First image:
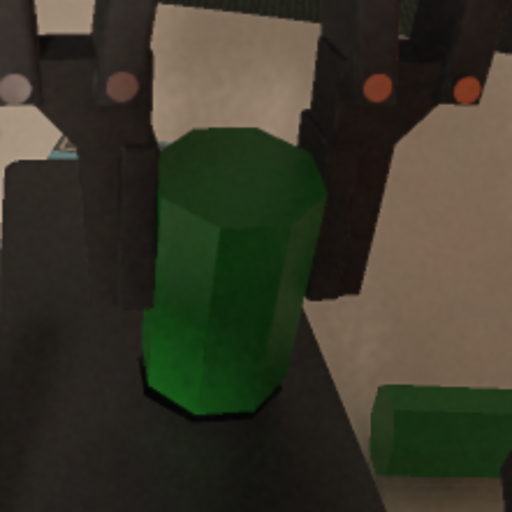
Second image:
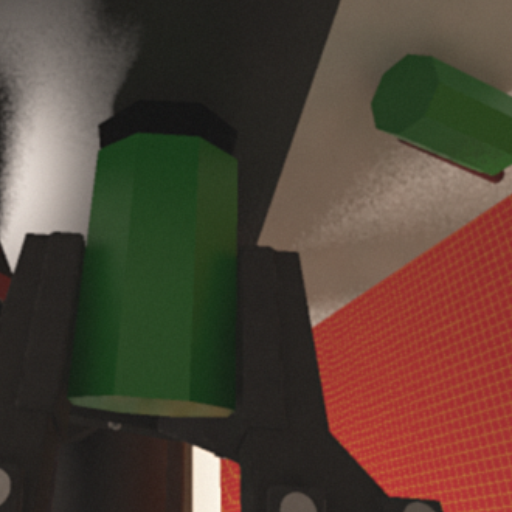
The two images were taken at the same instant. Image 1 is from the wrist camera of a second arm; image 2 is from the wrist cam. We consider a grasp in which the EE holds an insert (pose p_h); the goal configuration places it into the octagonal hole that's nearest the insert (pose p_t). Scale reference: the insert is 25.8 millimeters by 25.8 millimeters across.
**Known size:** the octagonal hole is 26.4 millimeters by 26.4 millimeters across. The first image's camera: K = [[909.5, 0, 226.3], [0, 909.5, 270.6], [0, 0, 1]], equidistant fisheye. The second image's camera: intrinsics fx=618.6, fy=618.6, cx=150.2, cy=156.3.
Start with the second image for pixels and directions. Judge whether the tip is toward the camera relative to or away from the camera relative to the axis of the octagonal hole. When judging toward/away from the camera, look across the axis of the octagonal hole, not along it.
away

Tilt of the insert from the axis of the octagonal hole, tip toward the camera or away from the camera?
toward
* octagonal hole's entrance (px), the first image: (209, 373)
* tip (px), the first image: (213, 358)
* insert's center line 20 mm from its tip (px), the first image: (224, 281)
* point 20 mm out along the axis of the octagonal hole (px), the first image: (219, 288)
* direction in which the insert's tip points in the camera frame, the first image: [-0.10, 0.73, 0.67]
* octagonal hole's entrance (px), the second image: (166, 145)
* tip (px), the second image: (166, 167)
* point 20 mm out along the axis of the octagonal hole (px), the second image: (163, 236)
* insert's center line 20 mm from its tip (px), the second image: (159, 269)
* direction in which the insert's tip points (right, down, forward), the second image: [0.07, -0.89, 0.46]
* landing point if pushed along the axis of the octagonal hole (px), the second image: (167, 148)
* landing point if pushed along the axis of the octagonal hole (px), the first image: (211, 377)

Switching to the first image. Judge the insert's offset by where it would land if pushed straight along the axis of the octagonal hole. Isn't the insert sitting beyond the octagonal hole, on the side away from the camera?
No

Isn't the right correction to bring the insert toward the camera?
No
